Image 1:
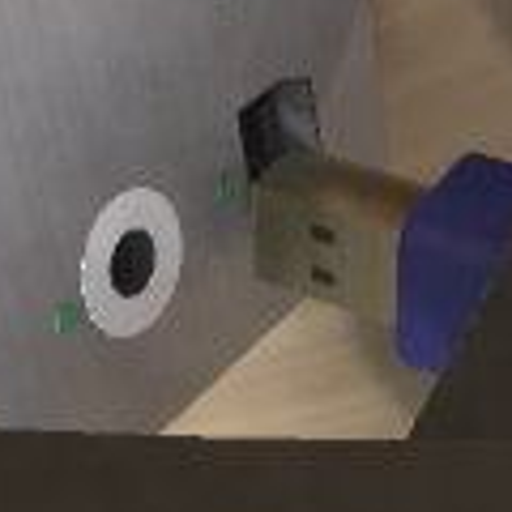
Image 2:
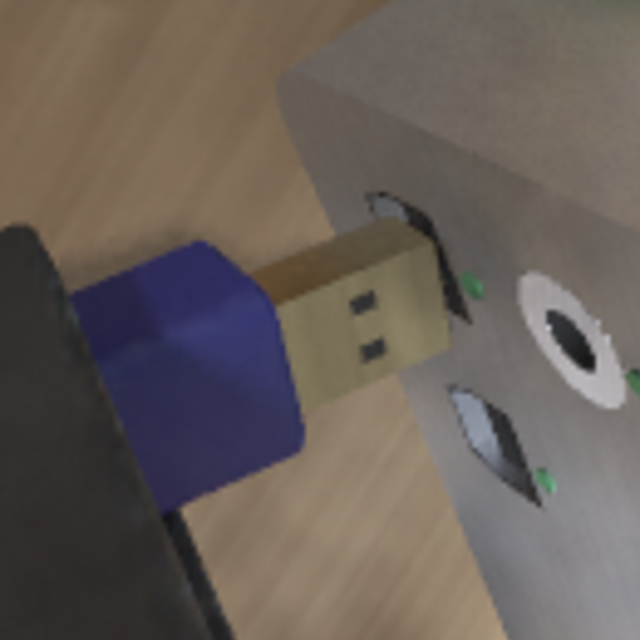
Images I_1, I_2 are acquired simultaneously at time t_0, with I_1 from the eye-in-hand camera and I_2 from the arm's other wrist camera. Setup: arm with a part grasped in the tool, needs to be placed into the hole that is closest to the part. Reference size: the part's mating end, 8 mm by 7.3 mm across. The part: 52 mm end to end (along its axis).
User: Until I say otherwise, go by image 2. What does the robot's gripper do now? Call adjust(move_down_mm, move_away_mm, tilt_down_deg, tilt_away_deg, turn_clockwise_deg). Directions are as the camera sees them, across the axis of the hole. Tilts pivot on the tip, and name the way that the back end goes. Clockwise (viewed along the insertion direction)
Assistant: adjust(-1.2, 5.0, 12, 2, 0)
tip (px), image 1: (277, 204)
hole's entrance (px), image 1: (282, 143)
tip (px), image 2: (417, 272)
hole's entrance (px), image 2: (415, 250)
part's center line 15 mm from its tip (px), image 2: (214, 360)
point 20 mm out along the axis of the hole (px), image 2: (183, 417)
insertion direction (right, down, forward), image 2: [0.81, -0.58, 0.04]
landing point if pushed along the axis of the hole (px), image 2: (447, 251)
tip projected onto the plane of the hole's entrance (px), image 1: (248, 197)
